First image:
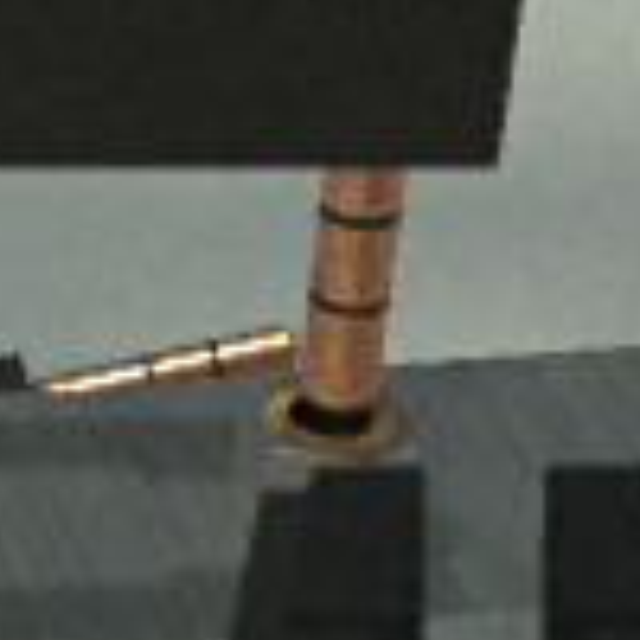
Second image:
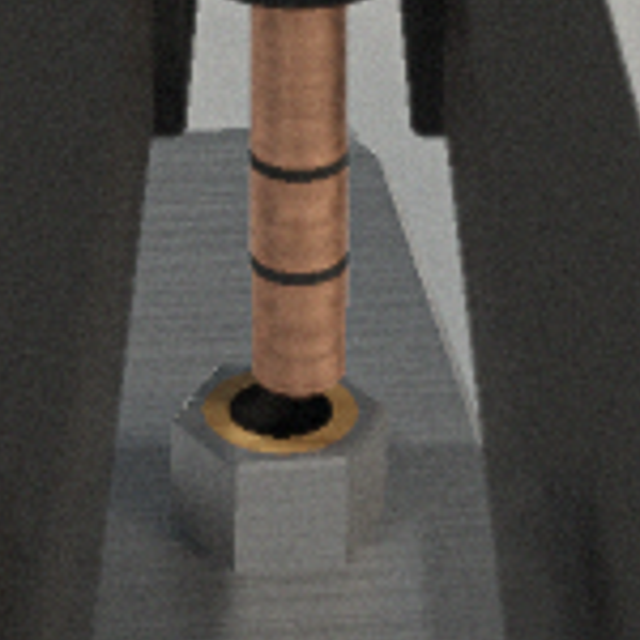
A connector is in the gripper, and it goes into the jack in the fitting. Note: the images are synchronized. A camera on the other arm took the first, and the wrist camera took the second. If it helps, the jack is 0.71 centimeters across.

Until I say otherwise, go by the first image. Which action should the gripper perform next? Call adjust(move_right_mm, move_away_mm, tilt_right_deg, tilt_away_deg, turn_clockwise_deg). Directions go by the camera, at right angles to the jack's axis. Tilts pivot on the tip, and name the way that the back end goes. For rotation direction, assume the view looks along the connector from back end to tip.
adjust(-0.2, 1.1, 1, -1, 0)
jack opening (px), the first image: [331, 415]
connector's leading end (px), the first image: [337, 398]
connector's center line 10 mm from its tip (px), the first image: [350, 286]
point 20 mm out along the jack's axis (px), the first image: [363, 193]
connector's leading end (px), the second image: [298, 380]
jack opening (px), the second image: [280, 409]
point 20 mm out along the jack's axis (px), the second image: [286, 141]
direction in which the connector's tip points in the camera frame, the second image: [0.00, 0.94, 0.33]
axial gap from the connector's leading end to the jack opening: 2.4 mm
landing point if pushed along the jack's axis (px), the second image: [298, 410]
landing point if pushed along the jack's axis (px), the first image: [333, 423]

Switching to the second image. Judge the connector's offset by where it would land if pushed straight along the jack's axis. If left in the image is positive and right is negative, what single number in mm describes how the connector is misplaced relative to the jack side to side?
-1.2 mm
